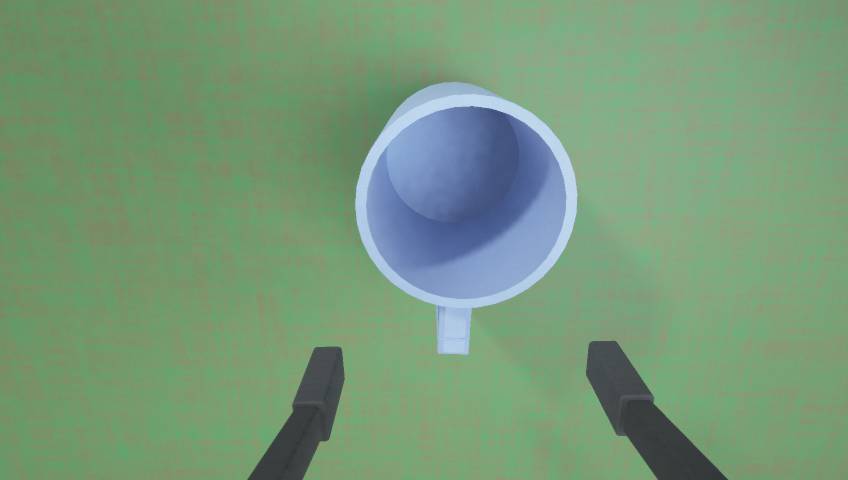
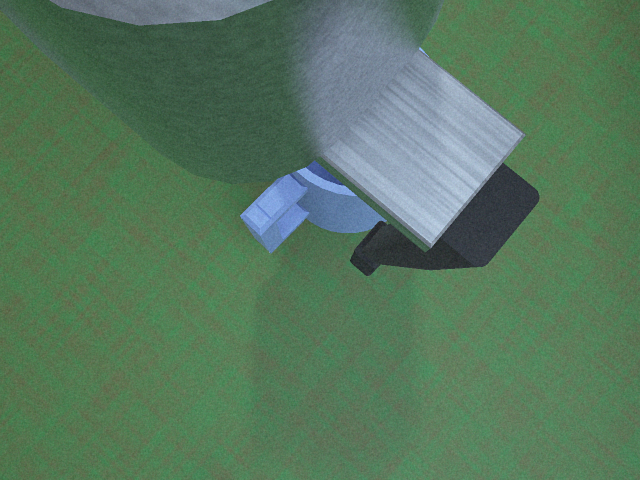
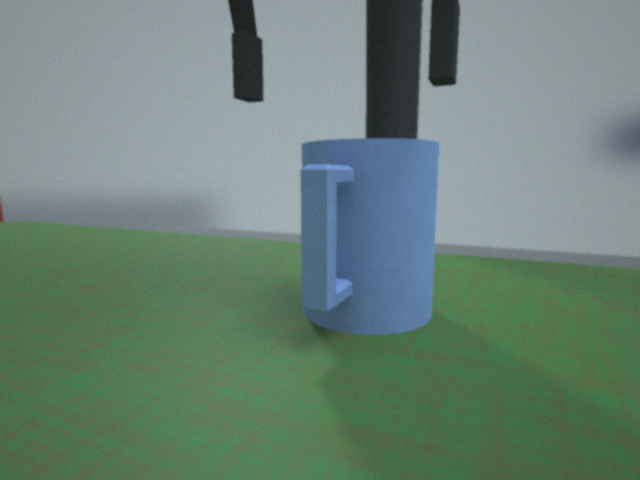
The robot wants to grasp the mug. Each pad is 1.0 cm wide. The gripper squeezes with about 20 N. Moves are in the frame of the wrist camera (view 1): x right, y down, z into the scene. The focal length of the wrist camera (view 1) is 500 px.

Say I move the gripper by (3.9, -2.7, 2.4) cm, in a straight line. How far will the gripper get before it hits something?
About 3.3 cm

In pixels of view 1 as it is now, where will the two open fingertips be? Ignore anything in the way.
(460, 274) and (672, 269)
